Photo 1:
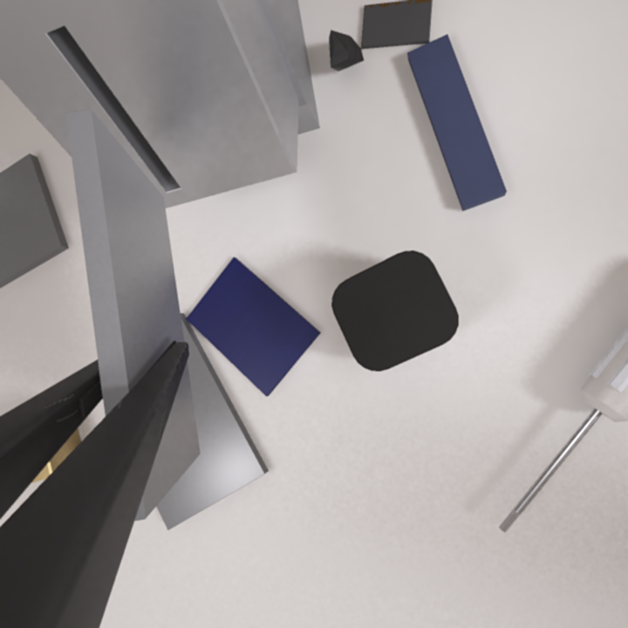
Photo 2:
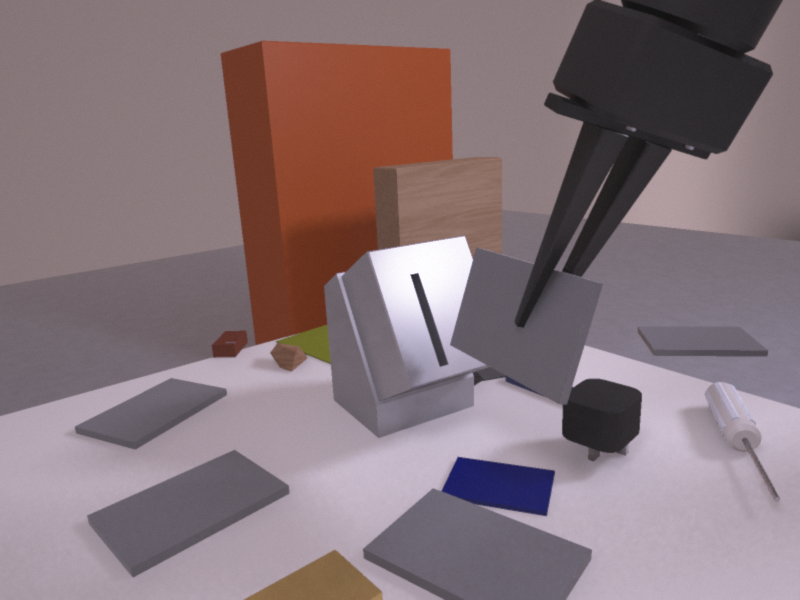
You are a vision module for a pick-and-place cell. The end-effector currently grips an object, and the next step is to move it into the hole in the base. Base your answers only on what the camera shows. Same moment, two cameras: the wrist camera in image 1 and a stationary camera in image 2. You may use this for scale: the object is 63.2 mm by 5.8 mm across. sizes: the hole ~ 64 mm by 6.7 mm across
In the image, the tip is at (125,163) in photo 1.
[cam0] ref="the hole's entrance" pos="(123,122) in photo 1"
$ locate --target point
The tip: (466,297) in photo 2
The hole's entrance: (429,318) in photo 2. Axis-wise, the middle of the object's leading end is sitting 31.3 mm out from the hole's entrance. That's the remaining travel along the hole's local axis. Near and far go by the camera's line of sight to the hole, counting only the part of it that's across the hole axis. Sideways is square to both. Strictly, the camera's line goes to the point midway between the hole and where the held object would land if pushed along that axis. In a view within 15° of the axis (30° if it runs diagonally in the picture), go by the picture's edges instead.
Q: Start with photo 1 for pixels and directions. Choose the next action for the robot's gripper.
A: Tilt the object's rear end 24 degrees to the left and 22 degrees nearer to the camera, pivoting on its tip. Roll it 19 degrees anticlockwise, as seen from its rear end. Shift the object 0.48 cm to the left and 1.10 cm further from the camera. Then slide it straight in.
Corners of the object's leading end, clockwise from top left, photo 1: (65,111), (91,108), (163,196), (147,198)
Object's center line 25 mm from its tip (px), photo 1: (136,244)
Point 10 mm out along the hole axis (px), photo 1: (116,139)
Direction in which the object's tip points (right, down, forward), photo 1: [-0.16, -0.99, 0.06]
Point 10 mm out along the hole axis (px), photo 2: (436,314)
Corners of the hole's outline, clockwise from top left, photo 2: (410,274), (418,272), (448,364), (440,366)
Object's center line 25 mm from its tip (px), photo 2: (491,307)
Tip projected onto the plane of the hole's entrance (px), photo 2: (442,311)
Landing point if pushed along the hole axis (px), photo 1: (146,105)
